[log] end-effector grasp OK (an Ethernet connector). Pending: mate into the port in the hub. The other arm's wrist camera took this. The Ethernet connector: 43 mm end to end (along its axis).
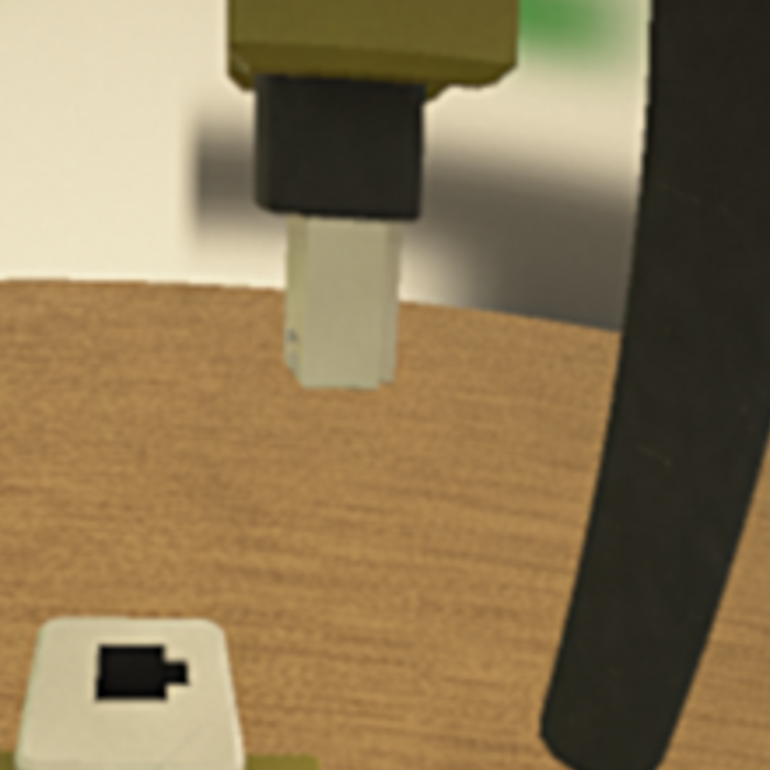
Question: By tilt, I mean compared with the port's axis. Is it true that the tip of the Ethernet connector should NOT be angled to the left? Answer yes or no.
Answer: no

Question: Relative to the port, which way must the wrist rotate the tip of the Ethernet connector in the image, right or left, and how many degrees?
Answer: Left, 1.7 degrees

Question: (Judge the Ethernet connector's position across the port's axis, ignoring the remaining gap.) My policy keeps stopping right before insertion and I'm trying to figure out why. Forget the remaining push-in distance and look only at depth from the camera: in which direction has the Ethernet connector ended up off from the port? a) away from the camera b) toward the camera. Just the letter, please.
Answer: a

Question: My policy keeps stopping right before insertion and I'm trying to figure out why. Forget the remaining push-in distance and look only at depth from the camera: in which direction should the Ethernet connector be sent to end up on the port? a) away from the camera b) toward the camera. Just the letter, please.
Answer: b

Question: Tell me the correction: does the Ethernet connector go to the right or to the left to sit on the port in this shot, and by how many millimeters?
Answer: To the left, 17.2 millimeters

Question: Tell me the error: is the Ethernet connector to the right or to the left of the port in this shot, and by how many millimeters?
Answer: To the right, 17.2 millimeters
